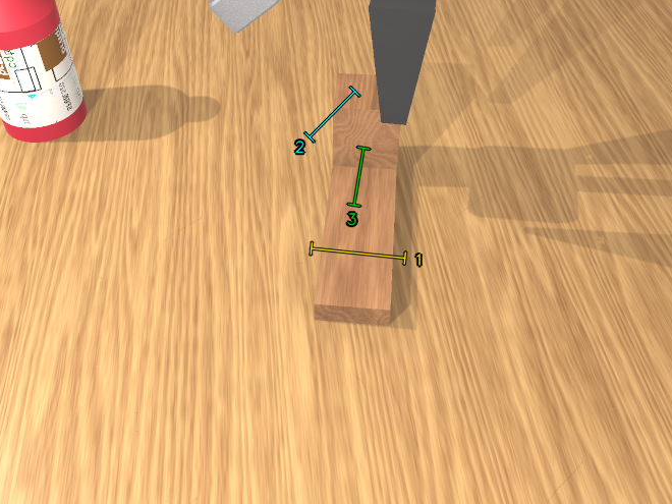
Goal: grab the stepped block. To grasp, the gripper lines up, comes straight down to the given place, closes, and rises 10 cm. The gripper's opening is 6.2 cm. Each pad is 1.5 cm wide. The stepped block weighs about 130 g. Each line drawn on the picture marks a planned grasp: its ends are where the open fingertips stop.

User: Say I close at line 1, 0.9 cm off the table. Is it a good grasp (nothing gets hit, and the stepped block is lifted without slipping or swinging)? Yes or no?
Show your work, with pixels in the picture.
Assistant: Open fingertips: (311, 248) and (405, 258)
Way in: clear.
The fingers overlap it by 0.7 cm from their tips.
Width at the pads: 4.6 cm
Once gripped, the pads press on it head-on.
Weight: about 130 g
Center of mass: (363, 174), 6.1 cm horizontally from the middle of where it's gripped
The pads can hold that.
Answer: Yes
